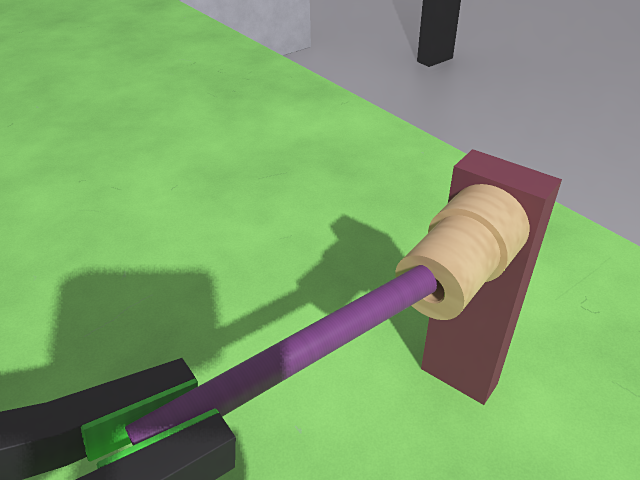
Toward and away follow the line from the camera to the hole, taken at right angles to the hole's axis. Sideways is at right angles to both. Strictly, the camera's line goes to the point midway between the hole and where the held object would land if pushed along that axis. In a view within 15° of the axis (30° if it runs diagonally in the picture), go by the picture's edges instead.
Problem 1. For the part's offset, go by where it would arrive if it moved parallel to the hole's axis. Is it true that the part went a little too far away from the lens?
No
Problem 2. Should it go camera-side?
No.
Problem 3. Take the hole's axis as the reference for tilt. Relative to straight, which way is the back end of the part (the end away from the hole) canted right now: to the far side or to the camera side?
Far side
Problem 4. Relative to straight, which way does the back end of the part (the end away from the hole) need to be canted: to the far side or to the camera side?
Camera side
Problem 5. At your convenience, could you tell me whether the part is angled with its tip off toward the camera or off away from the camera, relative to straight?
Toward
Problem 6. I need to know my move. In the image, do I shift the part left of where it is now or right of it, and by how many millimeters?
Right of it, 2.1 mm
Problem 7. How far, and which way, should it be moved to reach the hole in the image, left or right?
2.1 mm right
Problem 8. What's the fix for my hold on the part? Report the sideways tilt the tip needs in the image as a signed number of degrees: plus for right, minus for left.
-15°
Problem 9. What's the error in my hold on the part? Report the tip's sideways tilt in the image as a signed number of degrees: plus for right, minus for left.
15°
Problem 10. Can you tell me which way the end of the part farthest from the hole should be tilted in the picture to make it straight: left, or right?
Right
